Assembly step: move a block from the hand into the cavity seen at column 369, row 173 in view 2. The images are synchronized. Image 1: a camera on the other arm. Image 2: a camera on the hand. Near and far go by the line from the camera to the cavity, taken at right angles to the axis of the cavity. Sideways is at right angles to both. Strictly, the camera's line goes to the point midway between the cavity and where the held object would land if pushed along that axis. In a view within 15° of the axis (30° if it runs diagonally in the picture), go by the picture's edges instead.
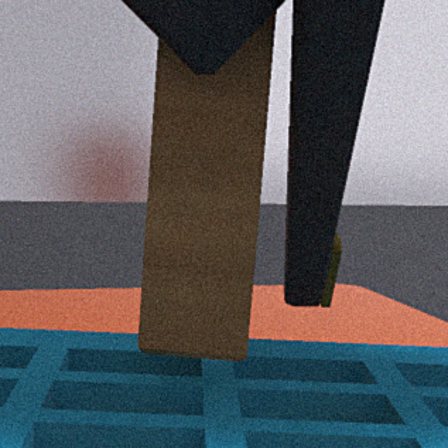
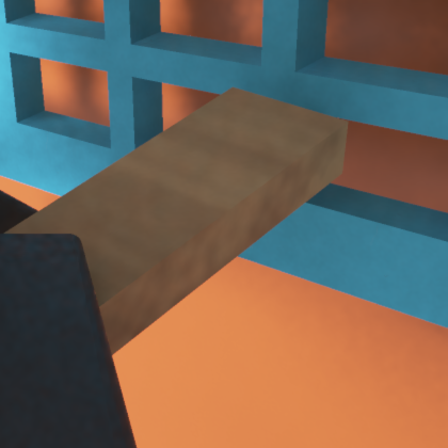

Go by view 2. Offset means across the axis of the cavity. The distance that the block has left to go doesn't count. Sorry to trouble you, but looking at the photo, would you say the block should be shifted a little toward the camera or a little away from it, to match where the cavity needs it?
toward

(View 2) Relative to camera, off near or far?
Far

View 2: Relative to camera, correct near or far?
Near

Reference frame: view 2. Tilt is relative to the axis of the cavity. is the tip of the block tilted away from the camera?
no

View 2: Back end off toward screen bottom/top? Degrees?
Toward screen bottom, 3.1°

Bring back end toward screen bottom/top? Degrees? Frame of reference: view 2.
Toward screen top, 3.1°

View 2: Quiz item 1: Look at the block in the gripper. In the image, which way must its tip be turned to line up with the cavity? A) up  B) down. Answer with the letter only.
B

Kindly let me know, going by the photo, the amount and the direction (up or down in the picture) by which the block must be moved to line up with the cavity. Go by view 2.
Down, 10.6 mm

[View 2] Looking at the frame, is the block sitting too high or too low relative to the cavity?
Too high

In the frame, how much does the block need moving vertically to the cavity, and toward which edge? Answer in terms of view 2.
10.6 mm, toward the bottom edge

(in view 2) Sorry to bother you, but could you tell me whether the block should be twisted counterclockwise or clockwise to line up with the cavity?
Counterclockwise

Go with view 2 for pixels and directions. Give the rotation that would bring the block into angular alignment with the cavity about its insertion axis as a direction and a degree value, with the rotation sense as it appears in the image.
anticlockwise 4.7 deg
